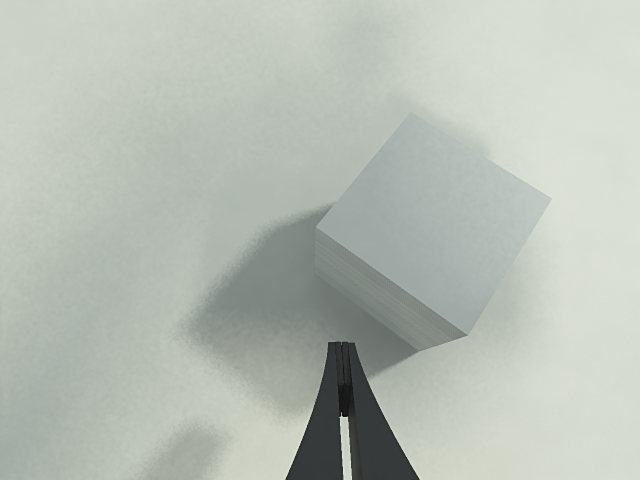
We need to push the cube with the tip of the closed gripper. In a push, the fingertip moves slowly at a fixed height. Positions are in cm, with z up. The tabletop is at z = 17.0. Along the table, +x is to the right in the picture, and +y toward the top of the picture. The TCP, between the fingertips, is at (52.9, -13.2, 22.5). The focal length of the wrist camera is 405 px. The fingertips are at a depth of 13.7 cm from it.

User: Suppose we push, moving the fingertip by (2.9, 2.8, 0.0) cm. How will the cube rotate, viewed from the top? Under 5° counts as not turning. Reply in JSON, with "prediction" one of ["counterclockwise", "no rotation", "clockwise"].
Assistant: {"prediction": "counterclockwise"}
